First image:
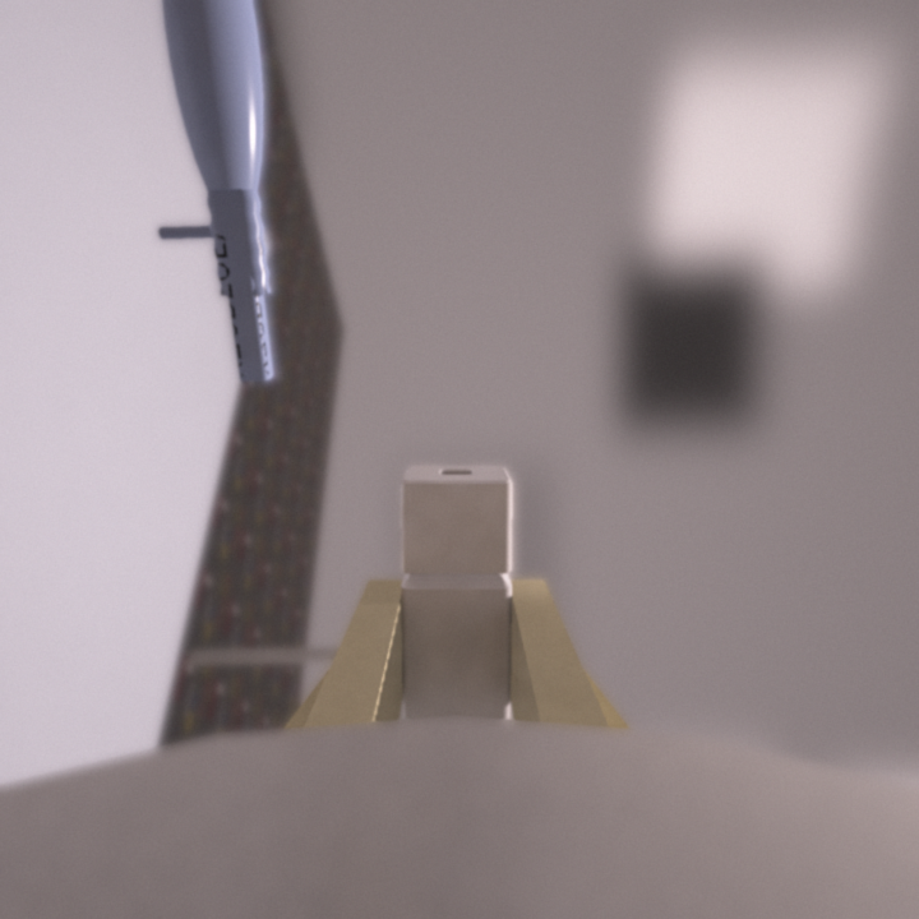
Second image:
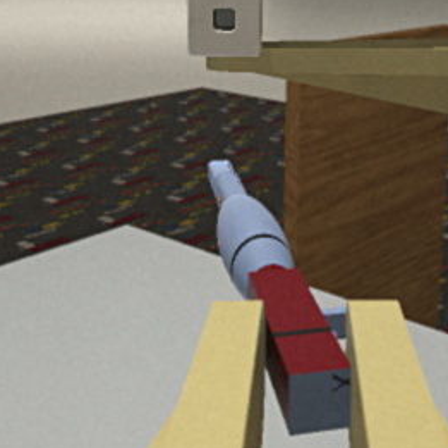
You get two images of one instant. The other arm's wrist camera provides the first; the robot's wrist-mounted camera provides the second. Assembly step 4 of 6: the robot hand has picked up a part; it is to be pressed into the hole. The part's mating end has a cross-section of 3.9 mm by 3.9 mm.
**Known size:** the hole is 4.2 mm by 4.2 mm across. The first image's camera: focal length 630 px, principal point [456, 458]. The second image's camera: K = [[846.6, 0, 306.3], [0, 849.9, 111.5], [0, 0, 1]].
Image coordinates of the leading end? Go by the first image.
[257, 379]
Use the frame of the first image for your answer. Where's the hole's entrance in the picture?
[456, 471]
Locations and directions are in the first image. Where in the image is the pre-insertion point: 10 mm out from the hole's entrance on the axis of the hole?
[456, 396]
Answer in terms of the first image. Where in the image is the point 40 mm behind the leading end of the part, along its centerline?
[211, 26]
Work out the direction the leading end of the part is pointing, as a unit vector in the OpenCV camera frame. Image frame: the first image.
[0.03, 0.95, 0.31]
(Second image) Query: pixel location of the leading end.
[219, 171]
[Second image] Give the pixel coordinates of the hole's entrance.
[224, 19]
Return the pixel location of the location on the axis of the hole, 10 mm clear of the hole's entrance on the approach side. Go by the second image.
[221, 24]
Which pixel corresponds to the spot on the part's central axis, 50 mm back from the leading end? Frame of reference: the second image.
[268, 283]
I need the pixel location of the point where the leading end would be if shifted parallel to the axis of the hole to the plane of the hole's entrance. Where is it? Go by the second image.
[222, 155]
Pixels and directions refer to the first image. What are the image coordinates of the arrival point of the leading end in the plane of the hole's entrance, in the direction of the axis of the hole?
[261, 471]
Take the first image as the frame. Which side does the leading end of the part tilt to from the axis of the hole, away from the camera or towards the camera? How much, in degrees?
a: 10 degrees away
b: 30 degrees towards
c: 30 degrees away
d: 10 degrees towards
a
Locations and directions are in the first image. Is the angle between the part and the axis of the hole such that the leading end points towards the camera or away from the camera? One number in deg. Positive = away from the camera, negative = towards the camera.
+10
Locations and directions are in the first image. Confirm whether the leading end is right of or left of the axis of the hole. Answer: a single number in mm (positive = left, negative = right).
+25.9
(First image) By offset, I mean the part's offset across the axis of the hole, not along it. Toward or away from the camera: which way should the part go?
Toward the camera
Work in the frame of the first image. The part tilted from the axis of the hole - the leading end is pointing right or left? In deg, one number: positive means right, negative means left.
+3
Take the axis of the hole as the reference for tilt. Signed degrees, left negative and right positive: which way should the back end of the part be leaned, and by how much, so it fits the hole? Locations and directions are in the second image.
-10°
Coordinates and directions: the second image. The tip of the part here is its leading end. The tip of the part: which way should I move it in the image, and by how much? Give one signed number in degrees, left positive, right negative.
-10°
